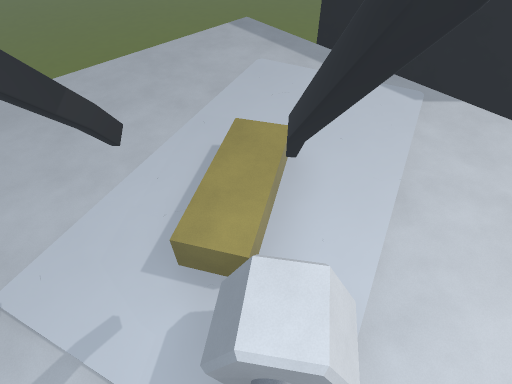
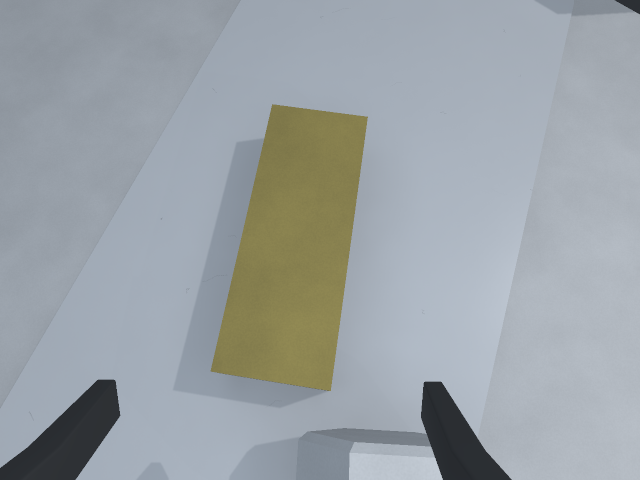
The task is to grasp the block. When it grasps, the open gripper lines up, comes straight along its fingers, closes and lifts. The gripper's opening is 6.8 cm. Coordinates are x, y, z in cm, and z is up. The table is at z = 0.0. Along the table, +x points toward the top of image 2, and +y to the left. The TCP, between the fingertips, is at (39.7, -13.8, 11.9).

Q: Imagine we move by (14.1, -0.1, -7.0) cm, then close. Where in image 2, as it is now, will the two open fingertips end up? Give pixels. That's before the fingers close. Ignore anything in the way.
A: (229, 92) and (366, 93)

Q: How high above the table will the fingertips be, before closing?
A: 4.9 cm

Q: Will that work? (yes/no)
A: no
